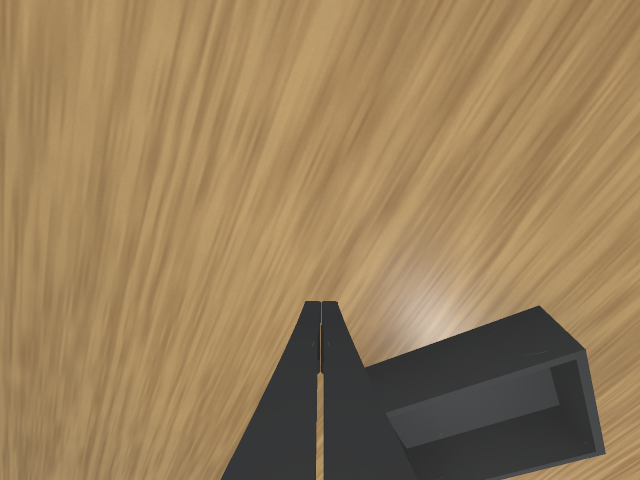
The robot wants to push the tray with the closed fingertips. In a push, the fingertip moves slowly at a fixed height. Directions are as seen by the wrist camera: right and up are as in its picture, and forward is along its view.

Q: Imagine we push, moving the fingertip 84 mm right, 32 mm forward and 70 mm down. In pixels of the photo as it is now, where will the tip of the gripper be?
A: (489, 433)

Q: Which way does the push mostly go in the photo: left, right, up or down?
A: right

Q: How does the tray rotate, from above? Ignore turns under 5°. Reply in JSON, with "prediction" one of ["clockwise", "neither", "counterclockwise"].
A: {"prediction": "neither"}

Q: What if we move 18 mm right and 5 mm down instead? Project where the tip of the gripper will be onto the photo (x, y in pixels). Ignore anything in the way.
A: (367, 320)

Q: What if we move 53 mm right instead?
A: (458, 307)
